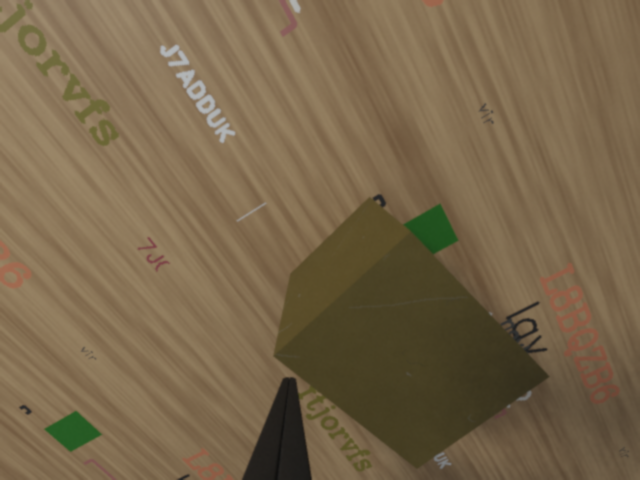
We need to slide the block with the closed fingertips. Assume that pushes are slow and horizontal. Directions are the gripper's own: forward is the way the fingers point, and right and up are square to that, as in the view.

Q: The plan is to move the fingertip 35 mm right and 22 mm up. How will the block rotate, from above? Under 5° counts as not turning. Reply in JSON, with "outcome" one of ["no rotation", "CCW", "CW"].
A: {"outcome": "CCW"}
